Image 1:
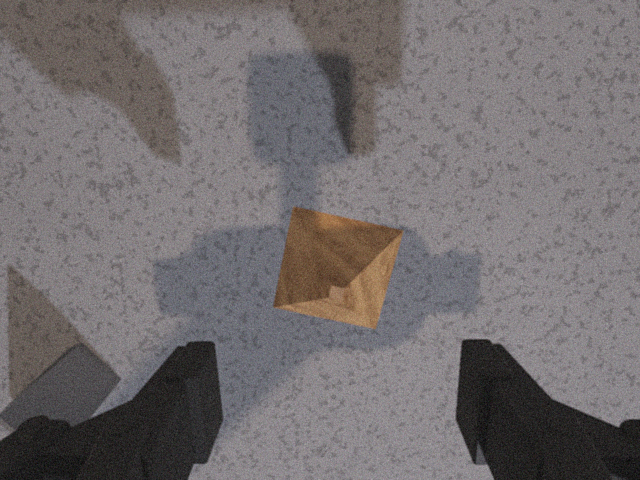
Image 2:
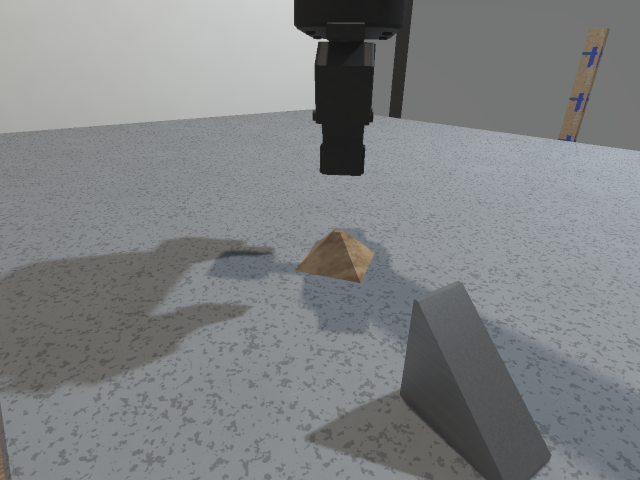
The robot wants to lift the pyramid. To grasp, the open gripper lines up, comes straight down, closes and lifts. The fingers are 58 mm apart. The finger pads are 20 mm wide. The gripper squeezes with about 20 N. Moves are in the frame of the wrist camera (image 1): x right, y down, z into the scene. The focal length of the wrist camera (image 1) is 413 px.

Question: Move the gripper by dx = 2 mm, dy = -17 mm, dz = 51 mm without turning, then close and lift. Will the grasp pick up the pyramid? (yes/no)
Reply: no

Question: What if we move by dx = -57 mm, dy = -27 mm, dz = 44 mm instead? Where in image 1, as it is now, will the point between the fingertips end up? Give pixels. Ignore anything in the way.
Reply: (170, 261)

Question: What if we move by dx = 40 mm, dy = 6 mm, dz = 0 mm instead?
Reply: (499, 407)

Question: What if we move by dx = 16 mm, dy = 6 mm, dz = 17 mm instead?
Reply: (389, 379)
